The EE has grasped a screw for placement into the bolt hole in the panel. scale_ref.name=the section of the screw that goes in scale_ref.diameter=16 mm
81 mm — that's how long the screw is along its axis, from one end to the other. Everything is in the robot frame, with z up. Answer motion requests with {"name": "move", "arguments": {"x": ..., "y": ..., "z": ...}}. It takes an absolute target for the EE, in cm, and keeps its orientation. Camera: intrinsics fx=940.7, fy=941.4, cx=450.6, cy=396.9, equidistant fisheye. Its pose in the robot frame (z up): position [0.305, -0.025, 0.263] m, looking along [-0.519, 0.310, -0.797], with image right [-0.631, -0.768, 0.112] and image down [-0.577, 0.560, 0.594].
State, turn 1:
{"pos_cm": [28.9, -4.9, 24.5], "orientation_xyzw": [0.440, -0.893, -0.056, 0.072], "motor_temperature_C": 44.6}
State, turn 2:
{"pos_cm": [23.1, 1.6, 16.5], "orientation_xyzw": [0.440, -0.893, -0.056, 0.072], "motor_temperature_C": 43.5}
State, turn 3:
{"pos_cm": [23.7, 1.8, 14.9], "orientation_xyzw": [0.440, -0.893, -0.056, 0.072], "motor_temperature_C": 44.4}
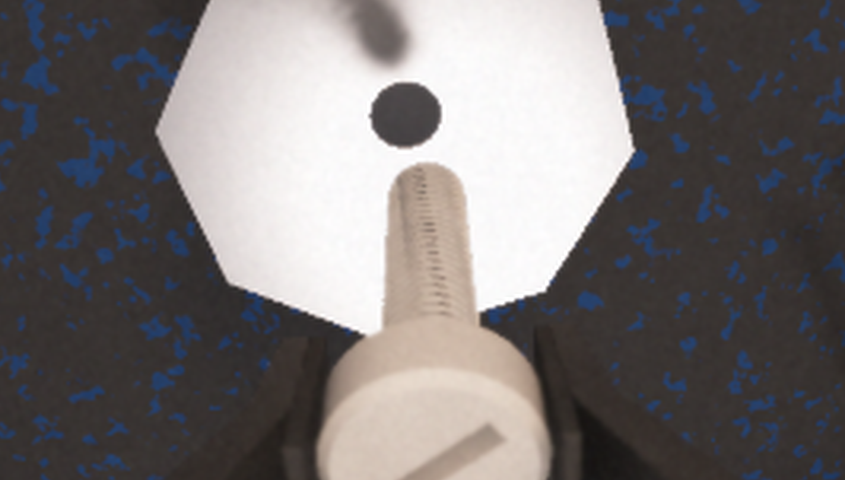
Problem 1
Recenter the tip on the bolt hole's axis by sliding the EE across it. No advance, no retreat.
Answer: {"name": "move", "arguments": {"x": 24.0, "y": 1.7, "z": 14.9}}
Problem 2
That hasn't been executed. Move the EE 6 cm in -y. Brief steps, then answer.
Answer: Now at [23.7, 1.8, 14.9]
Move by [0.0, -6.0, 0.0]
x: 23.7 + 0.0 = 23.7
y: 1.8 - 6.0 = -4.2
z: 14.9 + 0.0 = 14.9
So: {"name": "move", "arguments": {"x": 23.7, "y": -4.2, "z": 14.9}}
